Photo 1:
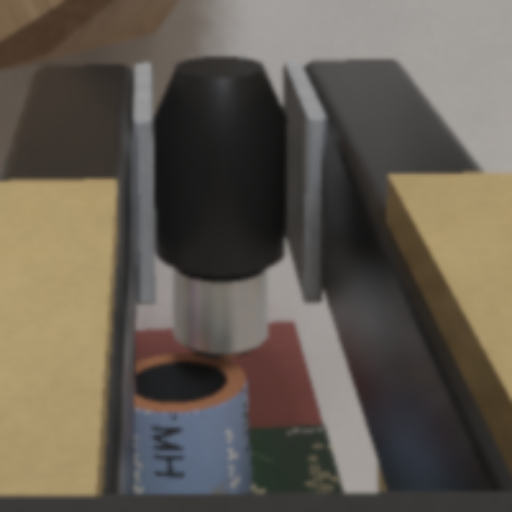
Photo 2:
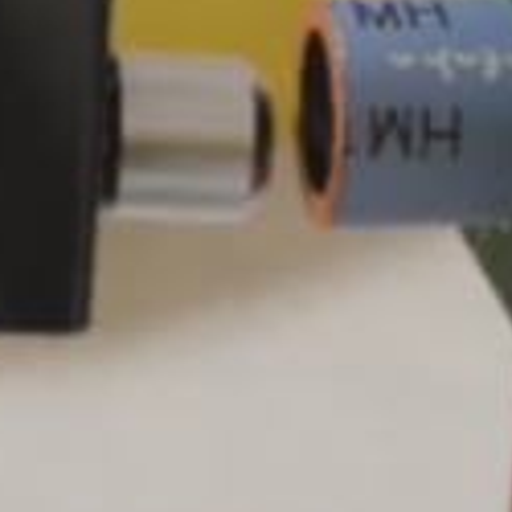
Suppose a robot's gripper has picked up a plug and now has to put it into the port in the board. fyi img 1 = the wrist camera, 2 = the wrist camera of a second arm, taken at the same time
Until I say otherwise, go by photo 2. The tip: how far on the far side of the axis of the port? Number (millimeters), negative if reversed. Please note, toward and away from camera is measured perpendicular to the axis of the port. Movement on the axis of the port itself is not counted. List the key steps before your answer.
Photo 2: tip at (263, 142), port at (317, 112)
Photo 1: tip at (220, 344), port at (178, 381)
Let g be the gap along the axis, d the offset away from photo 2's camera, and s the offset downward in photo 2
s ≈ 2.3 mm
In photo 2 it looks 4.3 mm out along the axis: 0.98 g + 0.21 d = 4.3
In photo 1 it looks 6.1 mm across the axis (right is positive): 0.92 d - 0.39 s = 6.1
Solving: g = 2.8 mm, d = 7.6 mm
Final answer: 7.6
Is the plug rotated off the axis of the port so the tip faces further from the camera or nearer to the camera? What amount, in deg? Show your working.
If it were straight, the plug would be seen about 79° from end-on
It's seen about 80° from end-on
Its back end leans 80 - 79 = 1° further from the camera, so its tip points nearer to the camera
Final answer: 1 deg nearer
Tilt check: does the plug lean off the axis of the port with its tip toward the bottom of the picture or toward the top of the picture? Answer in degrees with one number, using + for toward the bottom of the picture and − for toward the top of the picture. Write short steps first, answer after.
Tip at (263, 142)
10 mm back along its center line: (139, 135)
If it were straight, that would be at (139, 144)
The difference has a component of 8.8 px toward the top of the picture
At about 12.82 px/mm, that's 8.8 / 12.82 = 0.7 mm
Its back end leans asin(0.7 / 10) = 4° that way, so its tip points toward the bottom of the picture
Final answer: 4
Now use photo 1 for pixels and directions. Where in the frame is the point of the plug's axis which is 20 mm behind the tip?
(220, 208)
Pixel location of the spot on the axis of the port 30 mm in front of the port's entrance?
(163, 167)
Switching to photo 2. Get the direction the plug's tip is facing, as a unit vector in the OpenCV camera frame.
[0.96, 0.00, 0.28]
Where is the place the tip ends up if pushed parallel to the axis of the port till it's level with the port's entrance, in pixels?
(297, 141)
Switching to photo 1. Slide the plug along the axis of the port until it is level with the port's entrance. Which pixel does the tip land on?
(221, 363)
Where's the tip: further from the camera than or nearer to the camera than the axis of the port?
Further
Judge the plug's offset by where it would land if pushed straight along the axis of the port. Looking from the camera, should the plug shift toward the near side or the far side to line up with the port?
Near side
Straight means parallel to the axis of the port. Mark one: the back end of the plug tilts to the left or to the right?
right
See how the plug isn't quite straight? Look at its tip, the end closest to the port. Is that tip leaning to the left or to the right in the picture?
Left
